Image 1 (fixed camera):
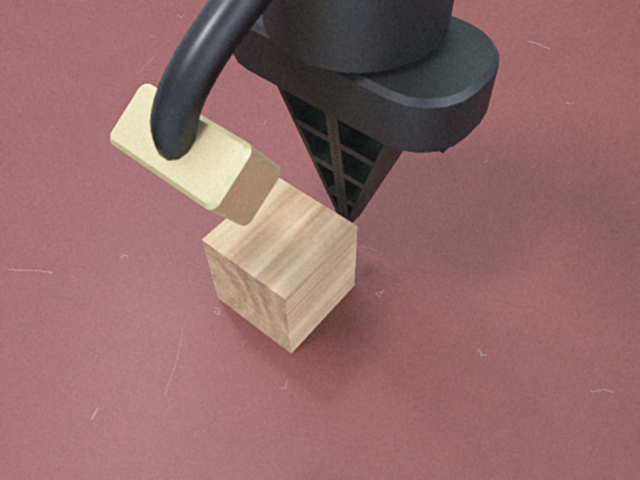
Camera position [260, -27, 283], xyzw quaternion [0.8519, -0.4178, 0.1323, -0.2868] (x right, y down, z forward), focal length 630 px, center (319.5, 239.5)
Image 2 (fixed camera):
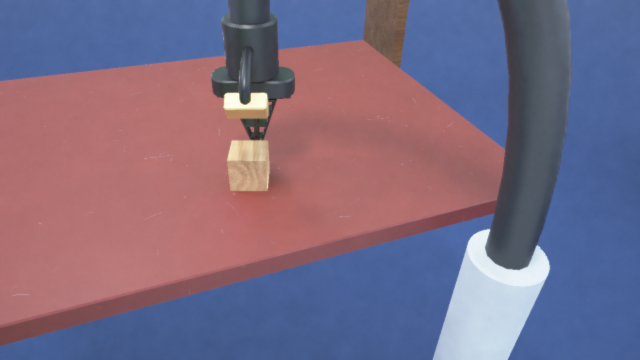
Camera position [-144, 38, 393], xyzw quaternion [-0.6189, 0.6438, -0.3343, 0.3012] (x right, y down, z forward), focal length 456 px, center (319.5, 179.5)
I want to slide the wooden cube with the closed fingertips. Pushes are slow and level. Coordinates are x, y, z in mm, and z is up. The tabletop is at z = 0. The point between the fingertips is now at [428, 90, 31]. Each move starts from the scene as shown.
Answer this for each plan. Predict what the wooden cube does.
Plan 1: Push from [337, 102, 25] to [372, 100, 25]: It slides along with almost no turn.
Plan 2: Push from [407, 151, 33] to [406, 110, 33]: It slides, and turns clockwise by about 25° (seen from above).
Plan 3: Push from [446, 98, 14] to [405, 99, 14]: It slides along with almost no turn.
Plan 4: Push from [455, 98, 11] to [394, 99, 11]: It slides along with almost no turn.
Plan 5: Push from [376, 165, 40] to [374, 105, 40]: It slides, and turns counterclockwise by about 20° (seen from above).
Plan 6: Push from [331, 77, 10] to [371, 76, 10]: It slides, and turns counterclockwise by about 10° (seen from above).
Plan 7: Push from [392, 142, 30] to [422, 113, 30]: It slides, and turns clockwise by about 30° (seen from above).
